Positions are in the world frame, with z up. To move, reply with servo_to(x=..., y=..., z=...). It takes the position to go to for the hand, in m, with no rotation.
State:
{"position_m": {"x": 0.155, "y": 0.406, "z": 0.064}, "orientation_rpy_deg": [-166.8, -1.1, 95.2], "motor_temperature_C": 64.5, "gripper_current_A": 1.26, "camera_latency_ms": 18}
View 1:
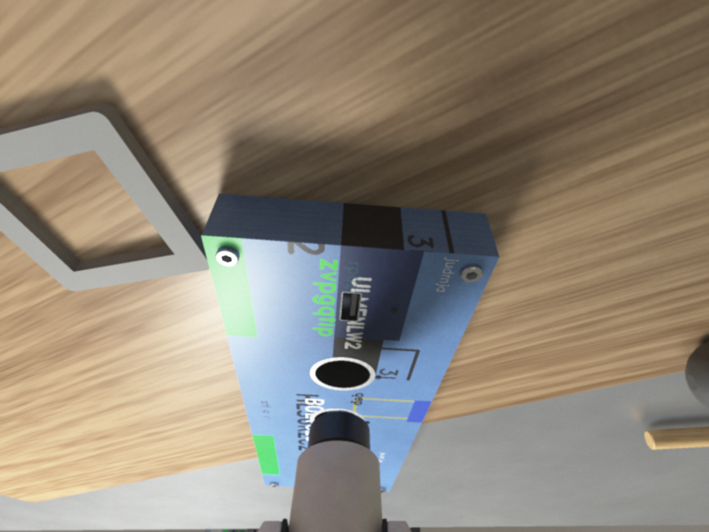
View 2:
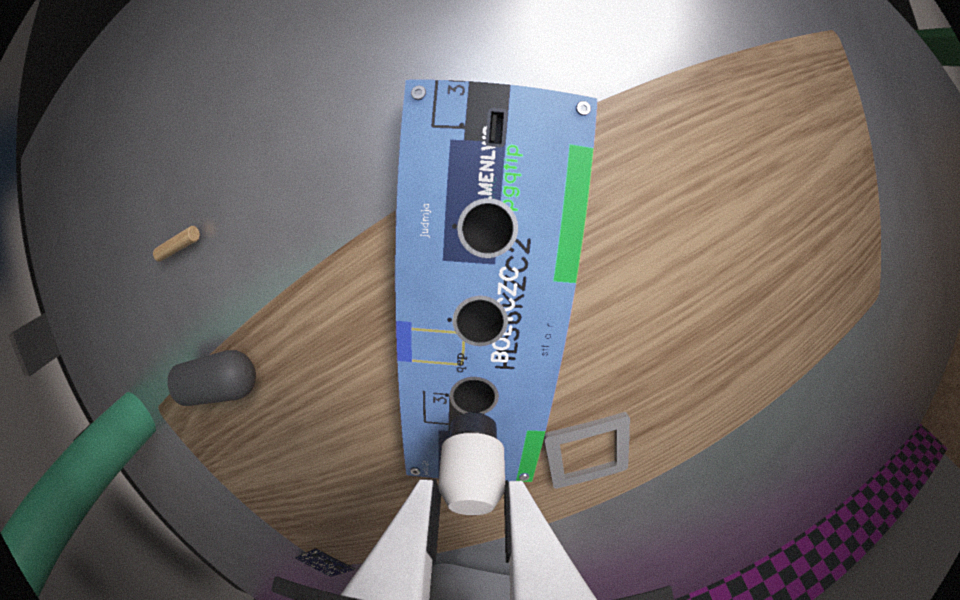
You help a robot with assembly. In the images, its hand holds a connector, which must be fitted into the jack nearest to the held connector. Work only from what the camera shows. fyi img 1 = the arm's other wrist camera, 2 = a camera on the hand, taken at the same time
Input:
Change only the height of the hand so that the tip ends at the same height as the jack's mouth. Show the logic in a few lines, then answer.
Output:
Now at {"x": 0.155, "y": 0.406, "z": 0.064}
Move by {"x": 0.000, "y": 0.000, "z": -0.017}
x: 0.155 + 0.000 = 0.155
y: 0.406 + 0.000 = 0.406
z: 0.064 - 0.017 = 0.047
=> servo_to(x=0.155, y=0.406, z=0.047)
